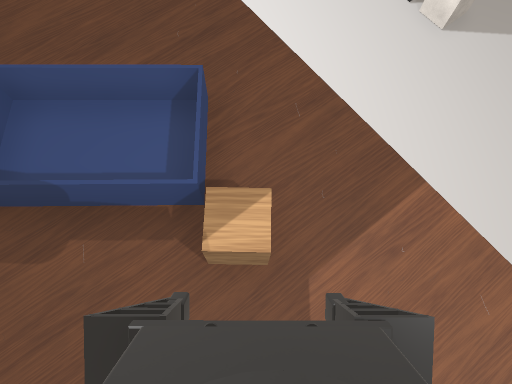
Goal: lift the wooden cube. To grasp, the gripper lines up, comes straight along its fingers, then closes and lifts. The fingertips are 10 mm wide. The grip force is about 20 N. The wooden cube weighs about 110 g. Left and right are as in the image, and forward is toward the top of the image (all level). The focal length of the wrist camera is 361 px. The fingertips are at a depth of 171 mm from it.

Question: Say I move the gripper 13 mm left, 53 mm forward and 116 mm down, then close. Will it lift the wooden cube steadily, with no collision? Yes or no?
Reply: Yes
